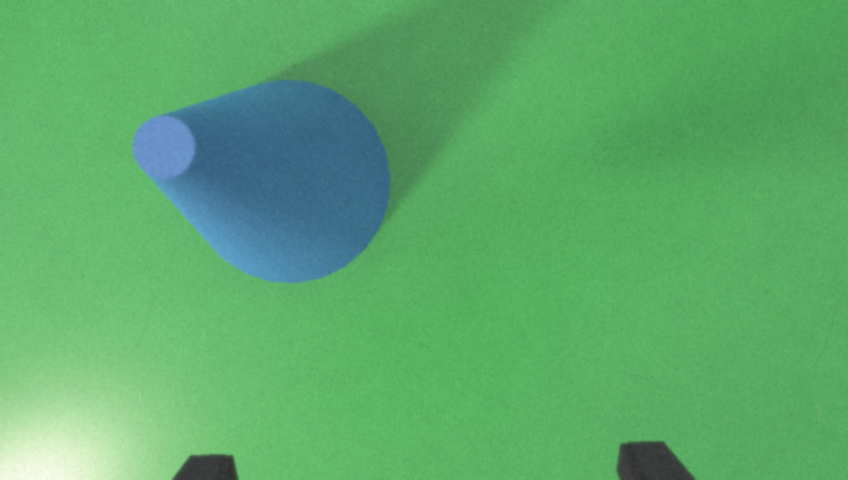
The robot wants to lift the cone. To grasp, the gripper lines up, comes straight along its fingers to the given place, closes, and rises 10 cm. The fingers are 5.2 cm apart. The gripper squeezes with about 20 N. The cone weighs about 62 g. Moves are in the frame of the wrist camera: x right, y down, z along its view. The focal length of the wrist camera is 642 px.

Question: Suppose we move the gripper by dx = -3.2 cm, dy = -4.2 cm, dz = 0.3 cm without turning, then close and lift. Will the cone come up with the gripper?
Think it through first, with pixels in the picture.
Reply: Open fingertips: [18, 163] and [385, 152]
Their height above the table: 7.5 cm
Way in: clear.
The fingers overlap it by 0.7 cm from their tips.
Width at the pads: 1.0 cm
Once gripped, the pads press on it about 15° from head-on.
Weight: about 62 g
Center of mass: [266, 175]
The pads can hold that.
Answer: Yes
